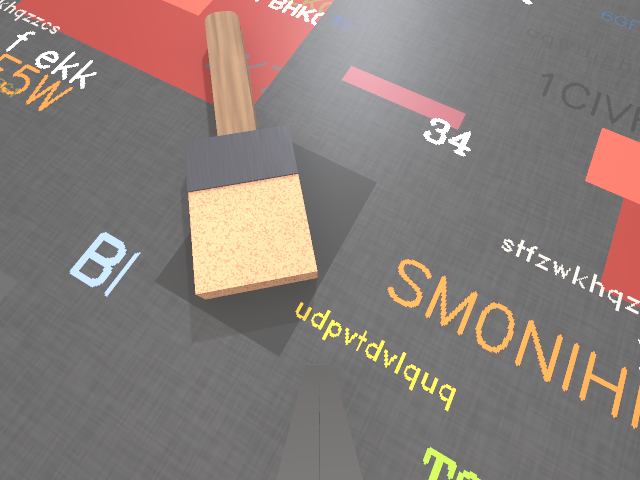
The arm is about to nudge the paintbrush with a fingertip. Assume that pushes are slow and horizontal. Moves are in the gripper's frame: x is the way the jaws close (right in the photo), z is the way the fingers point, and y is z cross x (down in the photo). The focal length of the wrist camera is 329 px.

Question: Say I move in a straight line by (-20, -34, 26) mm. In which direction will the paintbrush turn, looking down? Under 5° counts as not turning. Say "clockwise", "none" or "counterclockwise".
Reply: none

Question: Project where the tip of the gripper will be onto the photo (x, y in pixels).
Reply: (271, 259)

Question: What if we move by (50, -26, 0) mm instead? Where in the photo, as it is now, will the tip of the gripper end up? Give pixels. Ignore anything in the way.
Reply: (460, 308)
